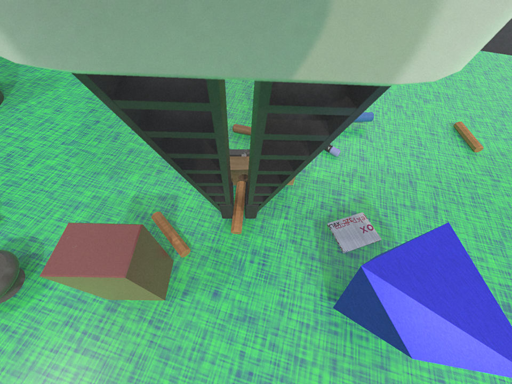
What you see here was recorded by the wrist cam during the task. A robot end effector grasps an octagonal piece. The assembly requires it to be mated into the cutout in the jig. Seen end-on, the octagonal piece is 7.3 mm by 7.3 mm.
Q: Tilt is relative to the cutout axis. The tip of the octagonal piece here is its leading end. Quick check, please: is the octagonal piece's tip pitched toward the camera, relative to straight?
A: Yes
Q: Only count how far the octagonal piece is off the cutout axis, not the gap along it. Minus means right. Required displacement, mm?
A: -1.5 mm
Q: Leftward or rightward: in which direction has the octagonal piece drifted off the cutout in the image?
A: Leftward
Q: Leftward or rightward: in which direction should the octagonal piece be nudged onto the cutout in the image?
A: Rightward
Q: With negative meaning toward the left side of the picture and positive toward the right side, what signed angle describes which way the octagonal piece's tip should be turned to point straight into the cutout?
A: -6°
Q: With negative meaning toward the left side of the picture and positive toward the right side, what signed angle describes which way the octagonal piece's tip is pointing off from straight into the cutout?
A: +6°
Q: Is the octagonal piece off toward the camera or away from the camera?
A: away from the camera
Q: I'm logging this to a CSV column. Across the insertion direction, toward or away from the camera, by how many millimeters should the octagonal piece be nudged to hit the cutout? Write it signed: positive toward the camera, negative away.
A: 3.7
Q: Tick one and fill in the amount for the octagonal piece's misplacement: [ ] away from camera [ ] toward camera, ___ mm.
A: Away from camera, 3.7 mm
